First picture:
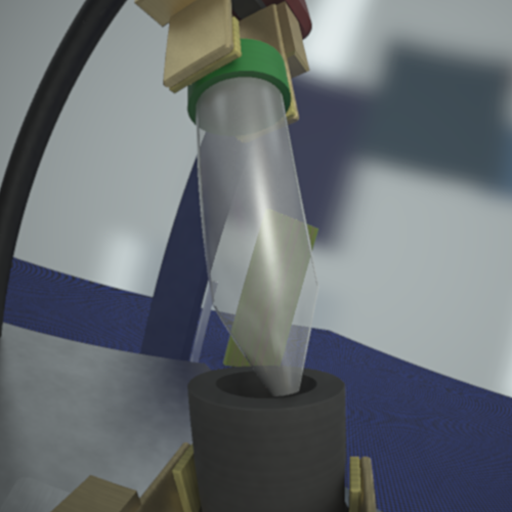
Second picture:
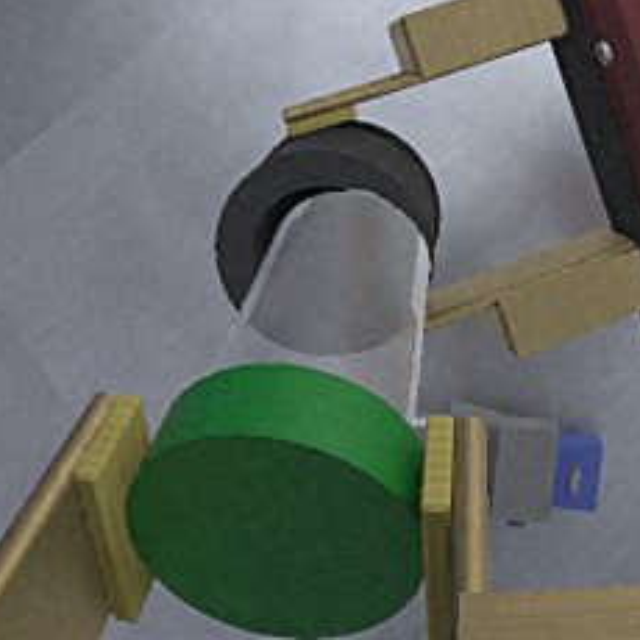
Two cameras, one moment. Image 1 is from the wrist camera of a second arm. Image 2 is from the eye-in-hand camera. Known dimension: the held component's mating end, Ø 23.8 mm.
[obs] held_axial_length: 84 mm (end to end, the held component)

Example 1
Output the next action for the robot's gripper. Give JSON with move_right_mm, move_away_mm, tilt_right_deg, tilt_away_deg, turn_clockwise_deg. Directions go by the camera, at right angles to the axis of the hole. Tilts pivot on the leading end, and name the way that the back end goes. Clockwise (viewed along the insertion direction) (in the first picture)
{"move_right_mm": -4.3, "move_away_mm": 11.1, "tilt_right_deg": 11, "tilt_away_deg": -9, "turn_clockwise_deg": 0}

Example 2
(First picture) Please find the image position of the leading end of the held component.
[285, 392]

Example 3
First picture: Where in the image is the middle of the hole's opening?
[266, 382]

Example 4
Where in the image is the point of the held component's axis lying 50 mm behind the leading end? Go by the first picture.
[247, 178]

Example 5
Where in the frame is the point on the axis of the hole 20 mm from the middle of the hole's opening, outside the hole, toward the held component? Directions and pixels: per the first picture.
[265, 302]

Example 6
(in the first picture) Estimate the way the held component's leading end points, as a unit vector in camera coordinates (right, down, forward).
[0.21, 0.94, -0.26]

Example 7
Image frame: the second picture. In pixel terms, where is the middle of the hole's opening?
[322, 255]

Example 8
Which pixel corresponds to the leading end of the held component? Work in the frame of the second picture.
[365, 206]

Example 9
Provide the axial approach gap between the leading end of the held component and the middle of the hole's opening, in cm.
0.09 cm

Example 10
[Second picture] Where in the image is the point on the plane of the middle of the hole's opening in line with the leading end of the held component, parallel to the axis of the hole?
[365, 205]

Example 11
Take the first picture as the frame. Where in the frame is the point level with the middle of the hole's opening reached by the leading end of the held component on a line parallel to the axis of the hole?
[285, 396]
